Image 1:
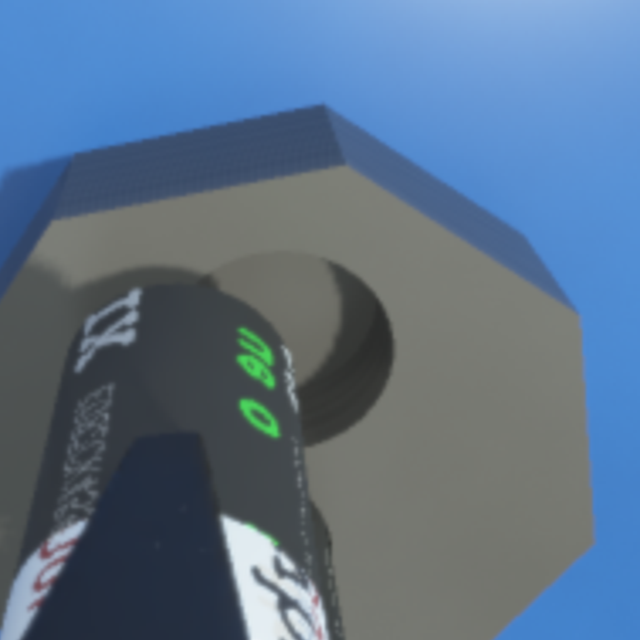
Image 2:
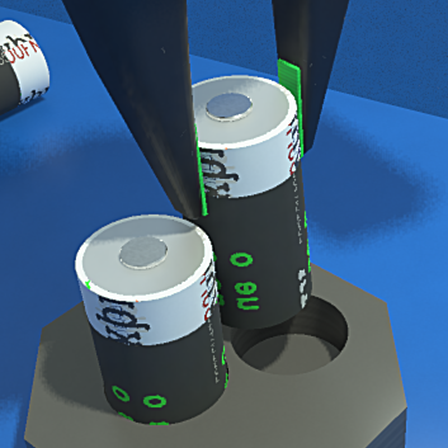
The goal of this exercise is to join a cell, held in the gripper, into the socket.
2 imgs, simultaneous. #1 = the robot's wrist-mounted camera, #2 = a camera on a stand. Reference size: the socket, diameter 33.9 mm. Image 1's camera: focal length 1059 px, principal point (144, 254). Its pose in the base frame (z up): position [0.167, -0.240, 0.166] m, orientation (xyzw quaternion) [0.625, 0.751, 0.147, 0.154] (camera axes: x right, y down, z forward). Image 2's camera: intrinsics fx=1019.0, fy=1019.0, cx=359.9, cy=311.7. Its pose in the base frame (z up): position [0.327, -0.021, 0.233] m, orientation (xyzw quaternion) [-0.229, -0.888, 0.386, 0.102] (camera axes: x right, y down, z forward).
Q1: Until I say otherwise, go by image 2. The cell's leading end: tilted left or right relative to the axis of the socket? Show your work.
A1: Leading end at (255, 290)
50 mm back along its center line: (234, 146)
If it were straight, that would be at (242, 144)
The difference has a component of 7.6 px left
At about 3.93 px/mm, that's 7.6 / 3.93 = 1.9 mm
Its rear end leans asin(1.9 / 50) = 2° that way, so its leading end points right
=> right
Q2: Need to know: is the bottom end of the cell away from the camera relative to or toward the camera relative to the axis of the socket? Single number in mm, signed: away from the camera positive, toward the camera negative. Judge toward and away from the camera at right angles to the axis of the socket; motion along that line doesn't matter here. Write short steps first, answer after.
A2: Image 2: leading end at (255, 290), socket at (289, 332)
Image 1: leading end at (178, 383), socket at (278, 355)
Let g be the gap along the axis, d the offset away from image 2's camera, and s the offset to the right in image 2
s ≈ -8.8 mm
In image 2 it looks 12.8 mm out along the axis: 0.72 g + 0.69 d + 0.01 s = 12.8
In image 1 it looks 2.3 mm out along the axis: 0.5 g - 0.58 d - 0.64 s = 2.3
Solving: g = 6.8 mm, d = 11.6 mm
=> 11.6
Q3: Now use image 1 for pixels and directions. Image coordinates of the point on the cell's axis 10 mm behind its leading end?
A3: (176, 425)
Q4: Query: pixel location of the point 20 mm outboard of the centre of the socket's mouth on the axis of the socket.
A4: (288, 432)
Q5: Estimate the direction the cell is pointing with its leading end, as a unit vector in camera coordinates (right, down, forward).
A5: [0.06, -0.45, 0.89]
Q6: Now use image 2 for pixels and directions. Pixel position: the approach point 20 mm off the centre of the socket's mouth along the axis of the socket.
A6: (286, 279)
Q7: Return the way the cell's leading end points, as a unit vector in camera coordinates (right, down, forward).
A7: [0.03, 0.72, 0.69]
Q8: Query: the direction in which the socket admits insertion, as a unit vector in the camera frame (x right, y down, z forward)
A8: [0.00, 0.73, 0.68]
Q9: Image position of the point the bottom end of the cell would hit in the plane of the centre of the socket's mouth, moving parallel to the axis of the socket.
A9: (257, 307)
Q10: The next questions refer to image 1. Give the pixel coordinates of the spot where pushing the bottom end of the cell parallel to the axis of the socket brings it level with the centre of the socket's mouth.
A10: (179, 360)
